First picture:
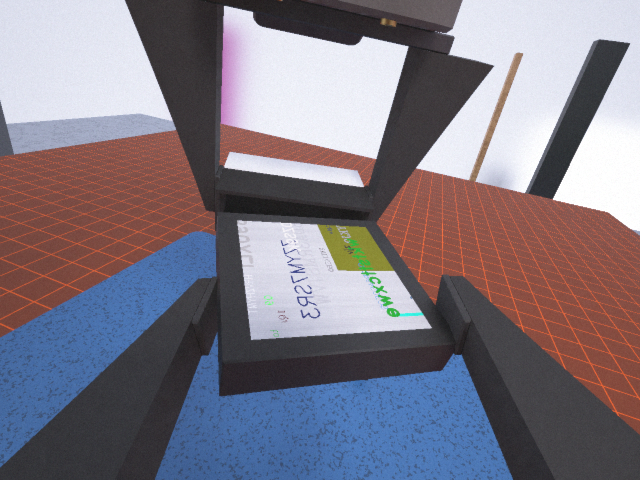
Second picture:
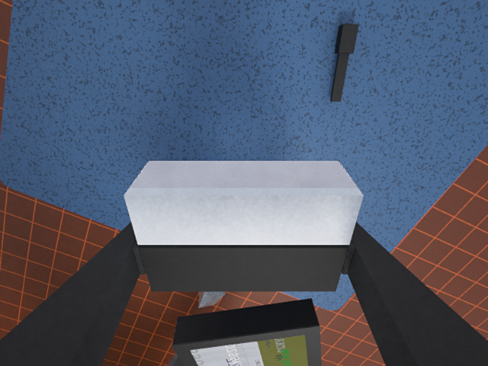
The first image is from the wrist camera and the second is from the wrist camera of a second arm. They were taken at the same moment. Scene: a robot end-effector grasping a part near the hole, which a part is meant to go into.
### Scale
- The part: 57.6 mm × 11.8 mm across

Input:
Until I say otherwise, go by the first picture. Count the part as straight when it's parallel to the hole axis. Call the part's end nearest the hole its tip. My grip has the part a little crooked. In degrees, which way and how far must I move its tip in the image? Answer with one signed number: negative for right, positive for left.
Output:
-10°
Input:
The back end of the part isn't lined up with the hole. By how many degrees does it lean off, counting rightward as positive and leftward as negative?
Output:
+10°
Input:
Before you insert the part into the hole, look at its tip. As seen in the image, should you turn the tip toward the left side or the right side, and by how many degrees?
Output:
The right side, 10 degrees
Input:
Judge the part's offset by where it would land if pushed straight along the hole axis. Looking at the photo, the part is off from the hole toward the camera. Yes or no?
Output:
Yes
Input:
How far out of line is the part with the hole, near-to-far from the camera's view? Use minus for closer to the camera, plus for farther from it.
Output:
-8.2 mm
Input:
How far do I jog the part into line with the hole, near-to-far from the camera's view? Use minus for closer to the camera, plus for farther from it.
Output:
+8.2 mm
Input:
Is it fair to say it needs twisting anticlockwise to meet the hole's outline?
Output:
Yes
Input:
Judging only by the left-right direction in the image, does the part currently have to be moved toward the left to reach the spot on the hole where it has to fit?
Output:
Yes
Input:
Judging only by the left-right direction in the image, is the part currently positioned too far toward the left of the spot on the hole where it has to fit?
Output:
No
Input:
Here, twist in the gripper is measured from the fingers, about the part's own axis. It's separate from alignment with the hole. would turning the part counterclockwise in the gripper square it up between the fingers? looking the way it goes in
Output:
yes
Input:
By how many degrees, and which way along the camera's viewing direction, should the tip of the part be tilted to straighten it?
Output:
2° away from the camera
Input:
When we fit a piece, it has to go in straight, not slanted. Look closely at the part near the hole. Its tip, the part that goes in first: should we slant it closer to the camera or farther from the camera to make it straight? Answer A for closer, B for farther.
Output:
B
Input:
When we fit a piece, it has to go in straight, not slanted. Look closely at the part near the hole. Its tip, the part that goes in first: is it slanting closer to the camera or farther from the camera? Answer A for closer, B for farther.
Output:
A
